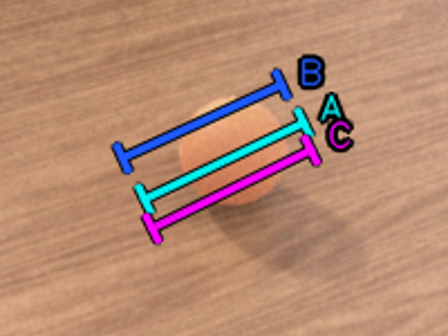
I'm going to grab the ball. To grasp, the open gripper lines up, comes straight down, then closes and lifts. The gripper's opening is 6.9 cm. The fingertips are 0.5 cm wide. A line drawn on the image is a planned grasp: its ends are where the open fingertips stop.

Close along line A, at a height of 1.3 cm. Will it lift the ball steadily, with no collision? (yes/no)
yes
